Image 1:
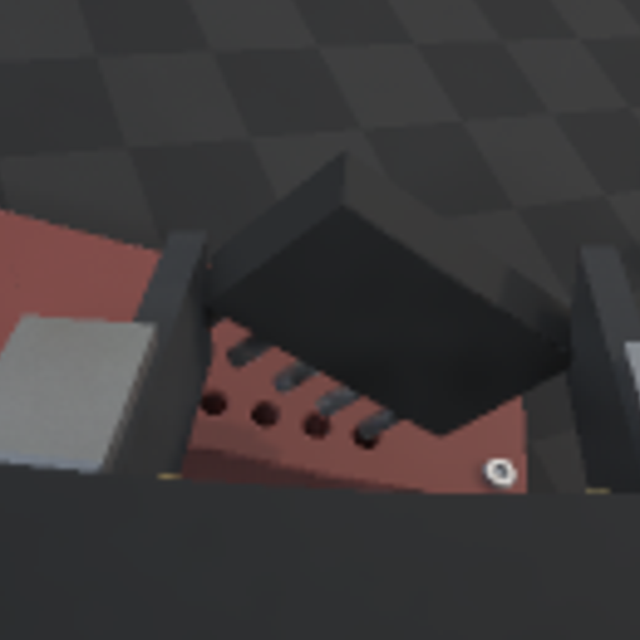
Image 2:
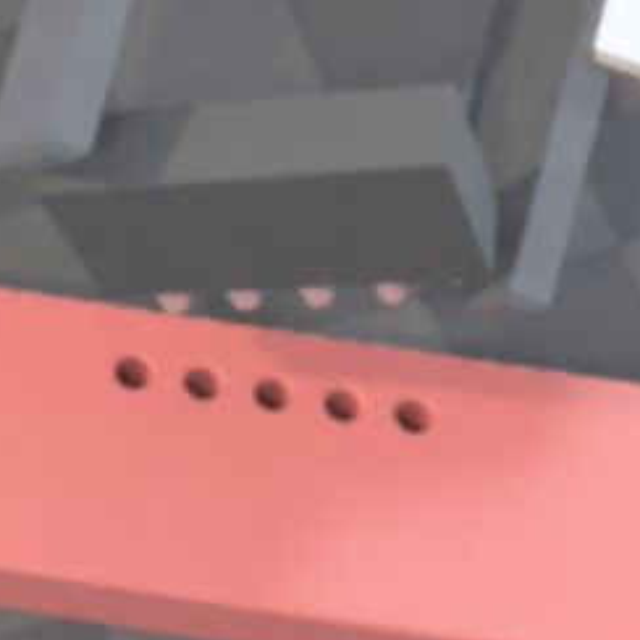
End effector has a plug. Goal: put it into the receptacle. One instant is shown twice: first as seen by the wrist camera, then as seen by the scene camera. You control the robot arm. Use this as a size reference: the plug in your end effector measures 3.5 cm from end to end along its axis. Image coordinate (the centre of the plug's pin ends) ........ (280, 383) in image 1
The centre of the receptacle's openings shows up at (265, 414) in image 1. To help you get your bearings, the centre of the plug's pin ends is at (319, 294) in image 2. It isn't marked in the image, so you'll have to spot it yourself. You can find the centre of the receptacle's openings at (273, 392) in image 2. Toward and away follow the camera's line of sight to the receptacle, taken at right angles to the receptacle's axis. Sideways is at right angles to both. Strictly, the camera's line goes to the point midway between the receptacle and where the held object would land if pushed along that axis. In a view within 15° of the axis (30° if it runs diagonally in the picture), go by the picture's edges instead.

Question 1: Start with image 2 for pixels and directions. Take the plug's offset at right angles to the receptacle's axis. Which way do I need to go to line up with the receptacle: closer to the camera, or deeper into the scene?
Closer to the camera.
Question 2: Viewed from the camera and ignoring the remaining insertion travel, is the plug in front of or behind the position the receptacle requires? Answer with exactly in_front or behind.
behind
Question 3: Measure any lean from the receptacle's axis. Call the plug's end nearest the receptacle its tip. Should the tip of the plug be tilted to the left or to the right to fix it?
The tip should be tilted to the left.
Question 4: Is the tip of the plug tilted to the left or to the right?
The tip is tilted to the right.
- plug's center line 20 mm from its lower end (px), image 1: (383, 319)
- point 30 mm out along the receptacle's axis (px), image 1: (322, 301)
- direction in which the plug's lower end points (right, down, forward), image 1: [-0.70, 0.54, 0.47]
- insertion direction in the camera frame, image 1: [-0.33, 0.69, 0.64]
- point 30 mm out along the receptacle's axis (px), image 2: (330, 272)
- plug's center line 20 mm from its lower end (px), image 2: (274, 209)
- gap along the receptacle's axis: 16.2 mm
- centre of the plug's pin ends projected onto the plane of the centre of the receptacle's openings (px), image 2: (289, 357)
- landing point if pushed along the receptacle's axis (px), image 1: (252, 438)
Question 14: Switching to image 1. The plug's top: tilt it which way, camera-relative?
Toward the camera.
